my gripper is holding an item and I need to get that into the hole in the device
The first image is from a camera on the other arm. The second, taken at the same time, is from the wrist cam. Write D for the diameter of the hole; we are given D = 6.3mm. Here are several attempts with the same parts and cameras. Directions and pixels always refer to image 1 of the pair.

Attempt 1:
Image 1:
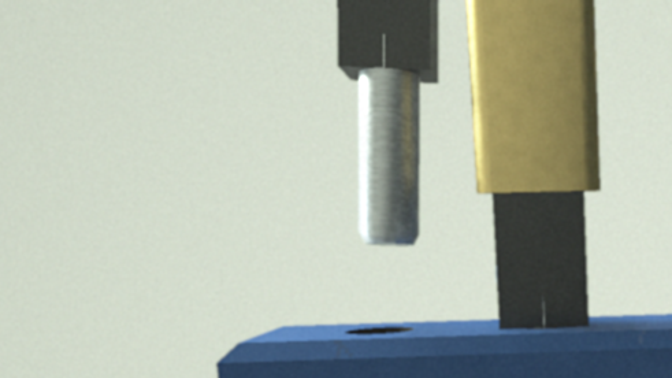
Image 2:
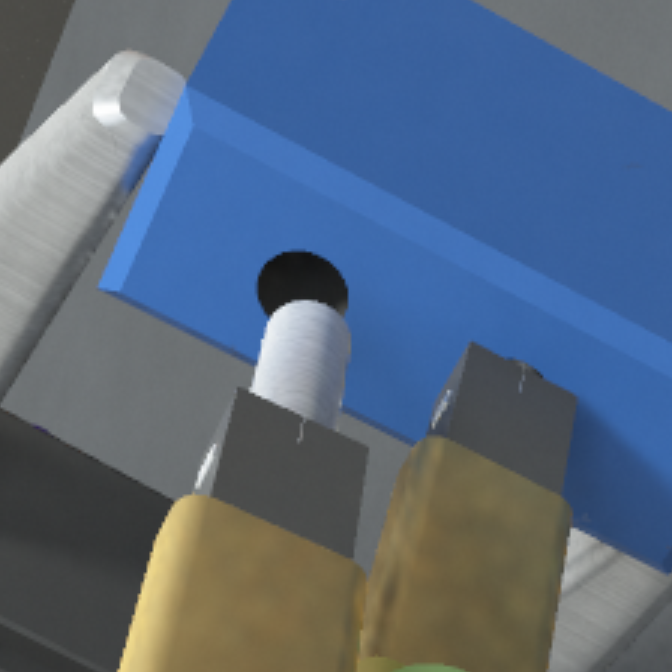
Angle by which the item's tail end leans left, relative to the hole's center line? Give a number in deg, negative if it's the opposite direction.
-4

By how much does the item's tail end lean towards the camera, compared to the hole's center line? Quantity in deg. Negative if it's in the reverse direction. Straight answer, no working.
-5

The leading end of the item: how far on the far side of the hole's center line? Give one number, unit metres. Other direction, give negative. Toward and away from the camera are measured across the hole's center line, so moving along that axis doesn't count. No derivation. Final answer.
0.0021

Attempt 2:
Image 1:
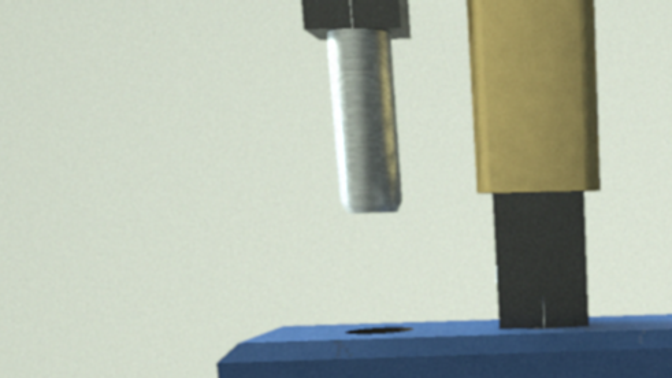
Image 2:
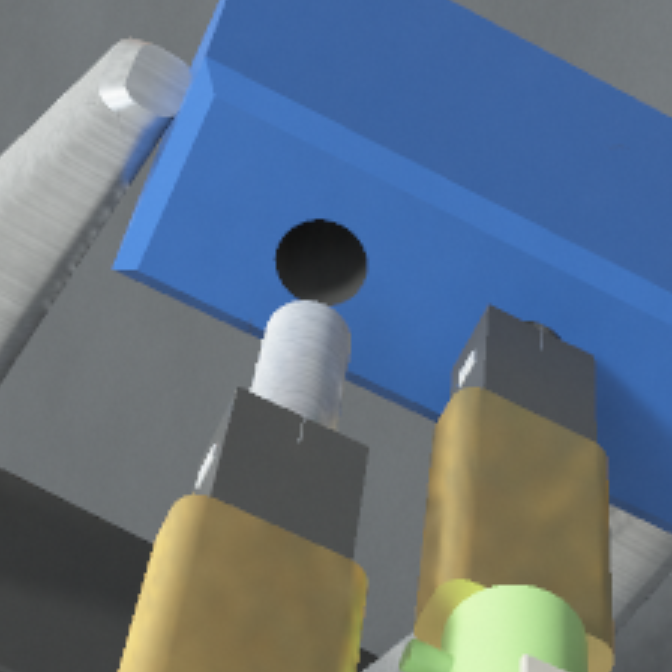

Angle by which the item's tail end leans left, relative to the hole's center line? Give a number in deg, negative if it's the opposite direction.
0

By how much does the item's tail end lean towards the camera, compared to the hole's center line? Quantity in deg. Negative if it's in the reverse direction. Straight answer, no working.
0

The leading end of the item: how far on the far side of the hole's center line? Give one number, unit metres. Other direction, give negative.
0.0002

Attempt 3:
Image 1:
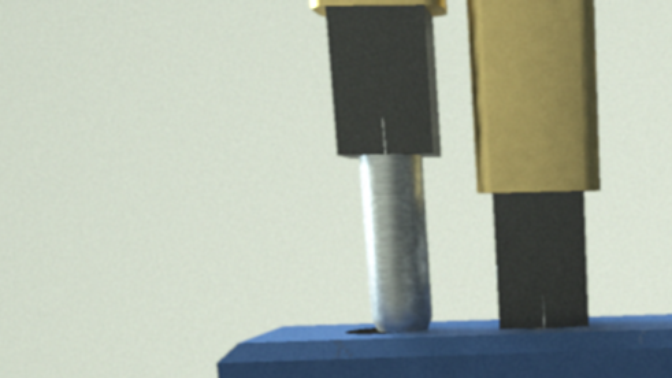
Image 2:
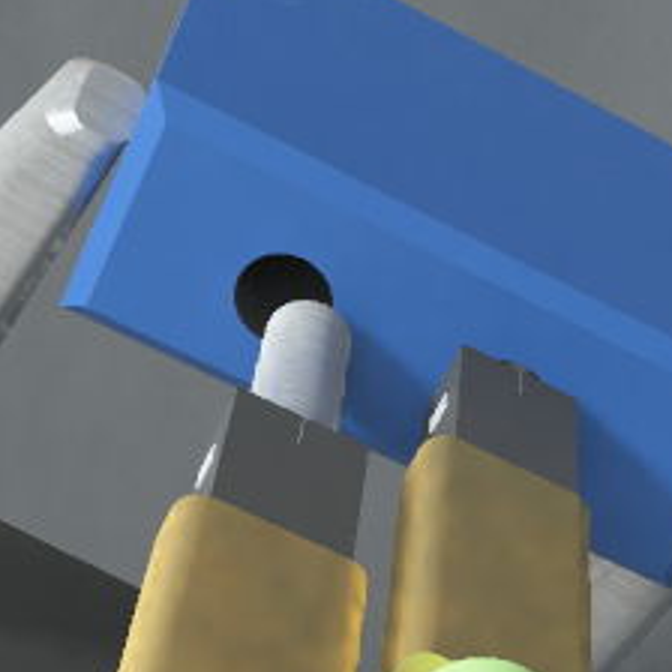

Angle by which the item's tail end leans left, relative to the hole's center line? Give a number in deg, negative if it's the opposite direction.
0

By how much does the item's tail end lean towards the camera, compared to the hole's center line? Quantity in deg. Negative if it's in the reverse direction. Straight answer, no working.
0

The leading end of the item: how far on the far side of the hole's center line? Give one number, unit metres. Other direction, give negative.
-0.0016

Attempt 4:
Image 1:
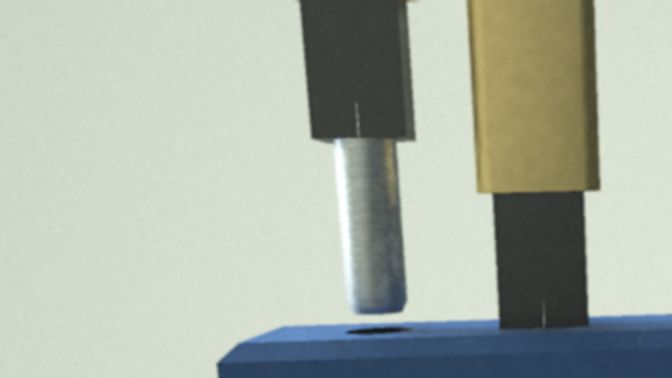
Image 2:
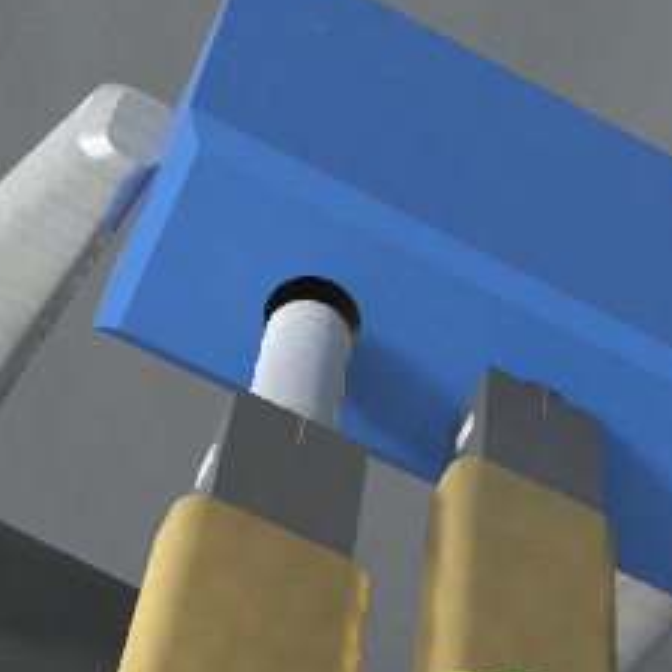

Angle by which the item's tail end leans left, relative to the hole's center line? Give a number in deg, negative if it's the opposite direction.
0

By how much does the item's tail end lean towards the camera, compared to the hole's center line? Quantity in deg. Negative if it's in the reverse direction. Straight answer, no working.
0

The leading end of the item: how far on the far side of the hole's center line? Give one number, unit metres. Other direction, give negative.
0.0000

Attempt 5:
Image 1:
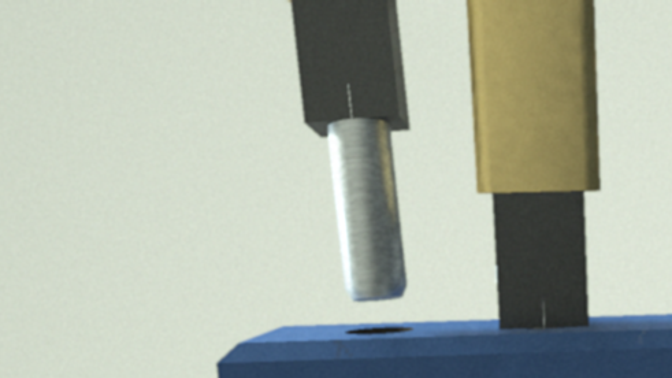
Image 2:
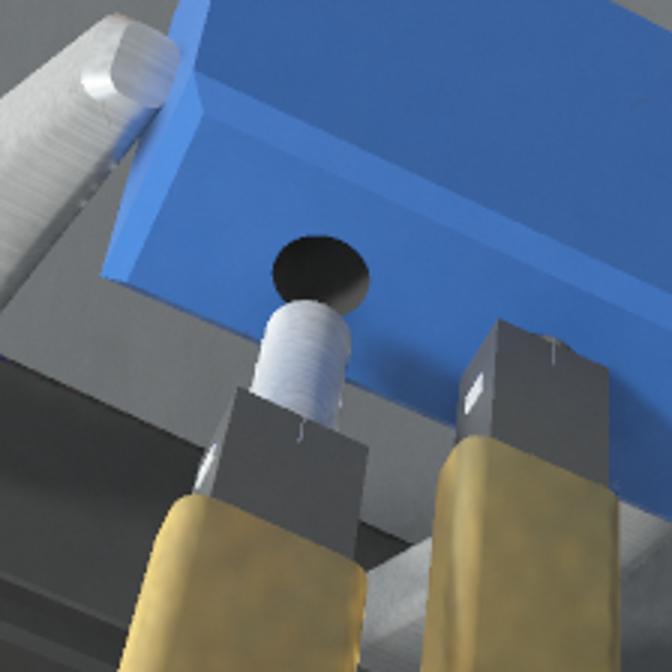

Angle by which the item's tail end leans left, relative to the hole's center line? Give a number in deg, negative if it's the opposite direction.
2

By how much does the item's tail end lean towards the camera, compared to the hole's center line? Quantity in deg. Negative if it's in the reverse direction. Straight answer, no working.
-9

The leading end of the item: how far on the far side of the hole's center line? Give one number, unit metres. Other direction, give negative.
-0.0021
